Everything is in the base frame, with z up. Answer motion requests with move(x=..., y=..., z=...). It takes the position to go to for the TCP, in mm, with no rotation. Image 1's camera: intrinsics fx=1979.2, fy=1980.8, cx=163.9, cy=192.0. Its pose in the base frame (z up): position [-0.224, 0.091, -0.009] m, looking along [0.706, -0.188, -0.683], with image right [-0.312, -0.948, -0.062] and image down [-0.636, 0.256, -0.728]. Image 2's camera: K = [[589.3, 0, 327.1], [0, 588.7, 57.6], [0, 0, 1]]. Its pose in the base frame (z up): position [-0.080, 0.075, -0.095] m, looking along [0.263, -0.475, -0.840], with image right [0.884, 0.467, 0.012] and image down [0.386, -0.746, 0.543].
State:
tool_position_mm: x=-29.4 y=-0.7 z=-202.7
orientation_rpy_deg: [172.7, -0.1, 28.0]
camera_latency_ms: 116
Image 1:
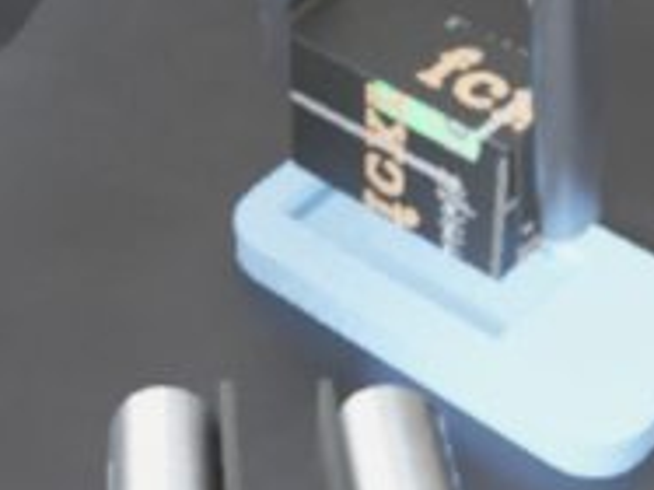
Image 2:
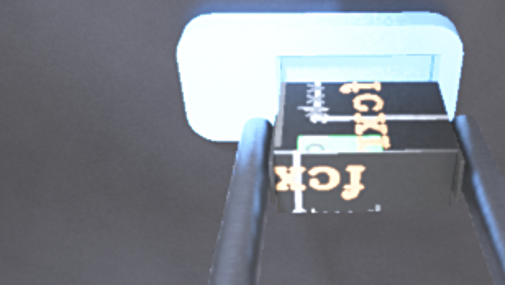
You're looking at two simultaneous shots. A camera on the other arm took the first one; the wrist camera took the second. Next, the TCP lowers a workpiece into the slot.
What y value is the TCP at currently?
-0.7
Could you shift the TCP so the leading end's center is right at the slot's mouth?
move(x=-29.1, y=-0.9, z=-211.7)
